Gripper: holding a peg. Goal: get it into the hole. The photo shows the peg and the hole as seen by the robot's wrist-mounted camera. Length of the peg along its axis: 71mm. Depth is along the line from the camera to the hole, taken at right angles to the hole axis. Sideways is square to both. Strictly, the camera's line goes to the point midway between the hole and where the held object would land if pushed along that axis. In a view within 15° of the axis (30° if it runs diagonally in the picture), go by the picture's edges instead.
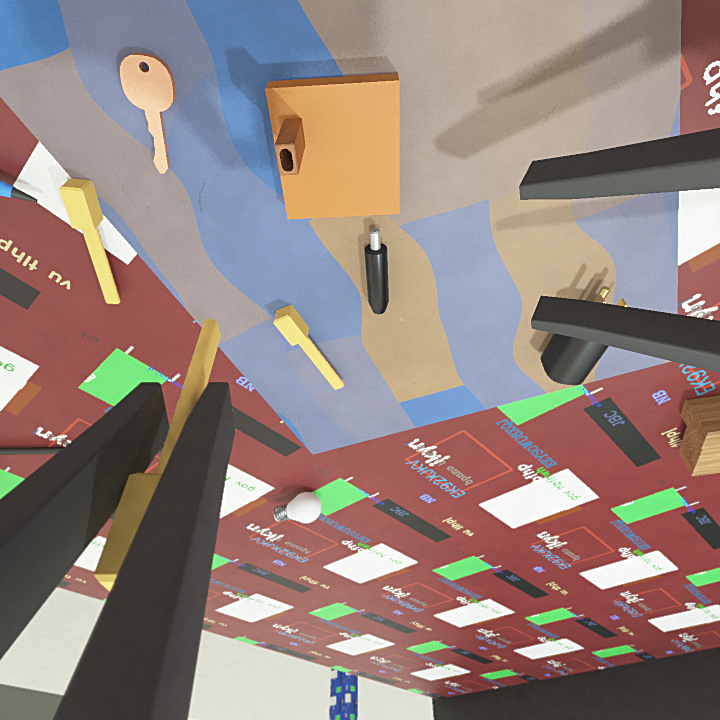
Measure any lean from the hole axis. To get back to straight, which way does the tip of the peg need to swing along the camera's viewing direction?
Away from the camera

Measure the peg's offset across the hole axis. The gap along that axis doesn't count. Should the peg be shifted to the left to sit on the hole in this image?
No

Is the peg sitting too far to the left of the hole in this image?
Yes

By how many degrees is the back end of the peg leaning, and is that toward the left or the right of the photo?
2°, toward the right.

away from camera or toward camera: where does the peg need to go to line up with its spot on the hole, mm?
toward camera, 19 mm

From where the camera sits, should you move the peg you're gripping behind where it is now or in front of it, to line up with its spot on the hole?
In front
